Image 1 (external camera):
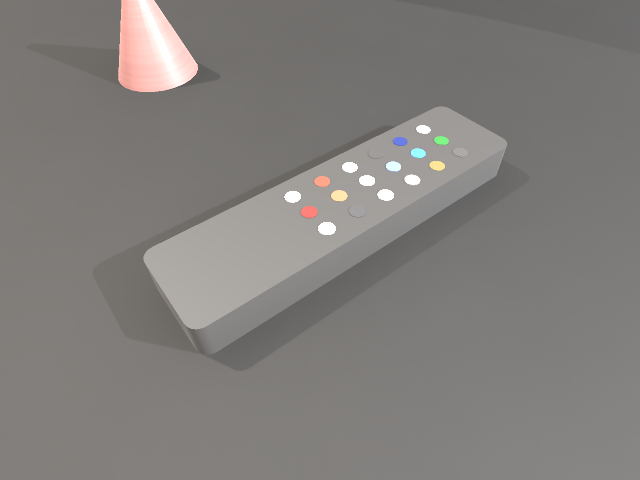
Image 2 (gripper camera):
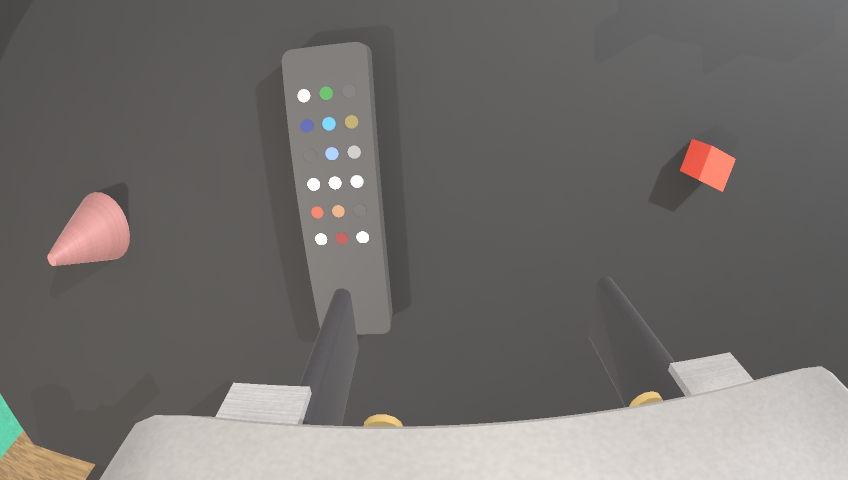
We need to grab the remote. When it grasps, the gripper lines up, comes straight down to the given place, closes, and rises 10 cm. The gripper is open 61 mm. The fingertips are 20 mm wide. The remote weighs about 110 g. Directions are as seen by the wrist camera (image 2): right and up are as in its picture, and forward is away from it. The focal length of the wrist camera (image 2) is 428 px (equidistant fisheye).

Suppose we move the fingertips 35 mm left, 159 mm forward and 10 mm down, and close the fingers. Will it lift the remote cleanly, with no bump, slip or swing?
No

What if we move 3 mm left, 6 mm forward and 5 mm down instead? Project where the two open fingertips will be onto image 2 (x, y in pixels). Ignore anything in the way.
(347, 335) and (574, 325)

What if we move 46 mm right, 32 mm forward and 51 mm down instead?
(505, 444) and (659, 422)

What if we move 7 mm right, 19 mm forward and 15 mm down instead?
(390, 359) and (588, 348)

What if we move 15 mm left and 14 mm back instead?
(281, 332) and (555, 323)
